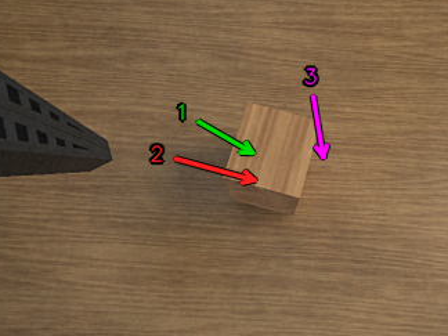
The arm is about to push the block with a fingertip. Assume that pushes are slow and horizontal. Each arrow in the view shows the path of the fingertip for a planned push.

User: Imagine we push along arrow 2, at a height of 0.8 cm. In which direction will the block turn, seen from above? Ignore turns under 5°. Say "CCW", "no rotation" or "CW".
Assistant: CCW

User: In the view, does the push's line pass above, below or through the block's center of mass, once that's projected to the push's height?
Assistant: Below it

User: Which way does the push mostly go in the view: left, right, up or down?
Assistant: right

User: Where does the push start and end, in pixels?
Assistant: From (175, 158) to (254, 180)
